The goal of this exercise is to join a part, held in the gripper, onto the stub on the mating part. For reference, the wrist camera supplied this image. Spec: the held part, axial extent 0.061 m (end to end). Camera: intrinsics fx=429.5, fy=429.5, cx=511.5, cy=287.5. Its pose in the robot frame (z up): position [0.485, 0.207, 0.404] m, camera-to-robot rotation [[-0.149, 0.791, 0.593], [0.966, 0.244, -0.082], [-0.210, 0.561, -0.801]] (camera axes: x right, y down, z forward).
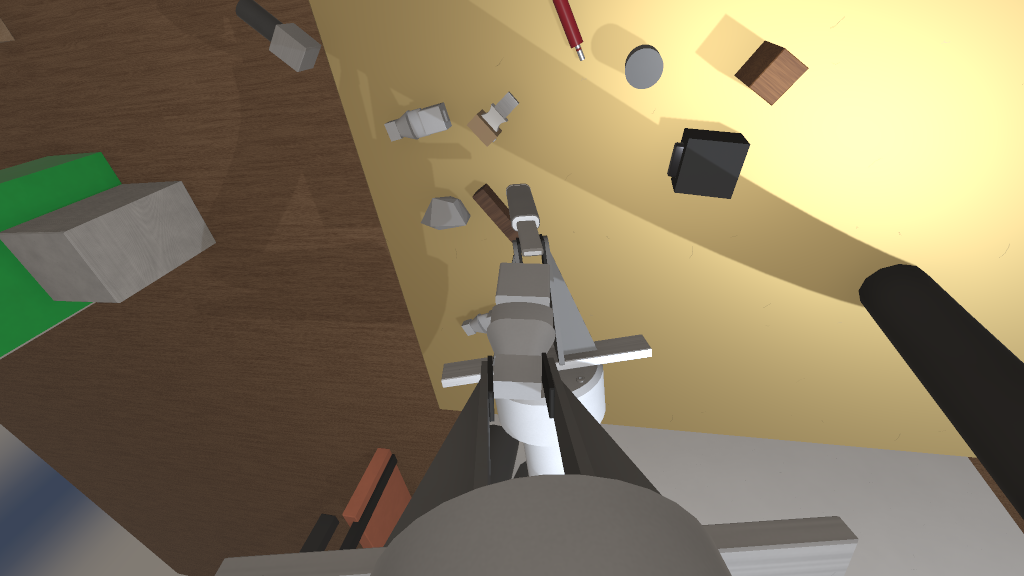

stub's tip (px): (532, 253)
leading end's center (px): (524, 276)
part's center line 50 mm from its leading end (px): (518, 366)
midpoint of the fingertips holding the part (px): (517, 367)
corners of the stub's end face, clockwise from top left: (524, 252), (541, 250), (541, 254), (524, 255)
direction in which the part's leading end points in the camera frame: [0.07, -0.68, 0.73]
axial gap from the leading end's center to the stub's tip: 23 mm
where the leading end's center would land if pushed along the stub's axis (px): (520, 253)
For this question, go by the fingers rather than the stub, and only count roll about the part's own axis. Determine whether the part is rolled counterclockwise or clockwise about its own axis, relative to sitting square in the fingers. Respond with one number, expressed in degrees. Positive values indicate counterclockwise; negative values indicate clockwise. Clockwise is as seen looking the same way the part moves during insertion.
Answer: 1
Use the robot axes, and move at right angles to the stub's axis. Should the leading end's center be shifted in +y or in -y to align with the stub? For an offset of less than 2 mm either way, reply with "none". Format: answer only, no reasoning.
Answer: +y
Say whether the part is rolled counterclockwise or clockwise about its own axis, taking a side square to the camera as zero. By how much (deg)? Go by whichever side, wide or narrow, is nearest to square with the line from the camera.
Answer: counterclockwise, 3 deg
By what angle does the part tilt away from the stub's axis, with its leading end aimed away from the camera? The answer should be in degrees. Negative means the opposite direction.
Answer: -10
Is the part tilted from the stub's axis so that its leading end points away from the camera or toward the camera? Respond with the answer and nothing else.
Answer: toward
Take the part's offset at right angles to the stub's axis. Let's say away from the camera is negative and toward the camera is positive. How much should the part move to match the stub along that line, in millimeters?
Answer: -1 mm
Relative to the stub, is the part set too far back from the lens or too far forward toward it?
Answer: Too far forward toward the lens, 1 mm.
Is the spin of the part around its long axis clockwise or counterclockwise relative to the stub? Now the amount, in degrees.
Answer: clockwise, 2 deg
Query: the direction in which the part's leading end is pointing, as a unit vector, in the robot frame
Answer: [-0.11, -0.16, -0.98]
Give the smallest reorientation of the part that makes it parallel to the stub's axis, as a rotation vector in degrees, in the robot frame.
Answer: [-6, -13, 3]
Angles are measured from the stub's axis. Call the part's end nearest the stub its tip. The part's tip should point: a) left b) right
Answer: a
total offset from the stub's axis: 6 mm
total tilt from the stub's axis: 14 deg
